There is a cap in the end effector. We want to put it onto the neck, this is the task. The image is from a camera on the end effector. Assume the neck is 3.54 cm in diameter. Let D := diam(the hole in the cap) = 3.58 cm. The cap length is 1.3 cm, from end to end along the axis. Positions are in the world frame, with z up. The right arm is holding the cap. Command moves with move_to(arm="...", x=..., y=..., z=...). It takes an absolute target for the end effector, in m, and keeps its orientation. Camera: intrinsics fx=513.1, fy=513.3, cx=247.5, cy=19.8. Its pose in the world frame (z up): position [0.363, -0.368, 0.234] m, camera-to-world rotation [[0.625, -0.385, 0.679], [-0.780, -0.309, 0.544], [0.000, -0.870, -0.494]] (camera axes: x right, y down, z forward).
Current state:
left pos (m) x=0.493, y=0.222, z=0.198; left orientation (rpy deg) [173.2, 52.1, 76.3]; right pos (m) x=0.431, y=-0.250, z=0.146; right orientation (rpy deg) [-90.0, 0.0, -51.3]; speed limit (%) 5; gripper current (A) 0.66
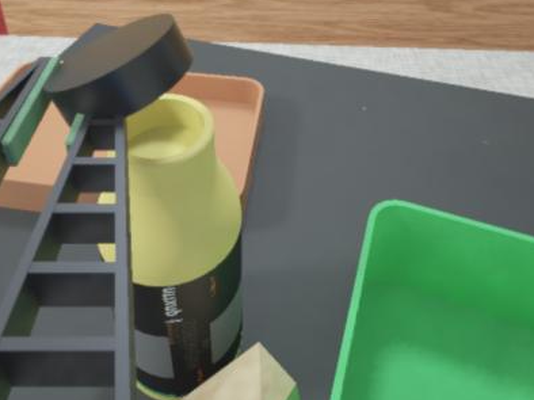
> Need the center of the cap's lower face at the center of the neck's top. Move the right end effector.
move_to(arm="right", x=0.442, y=-0.246, z=0.122)
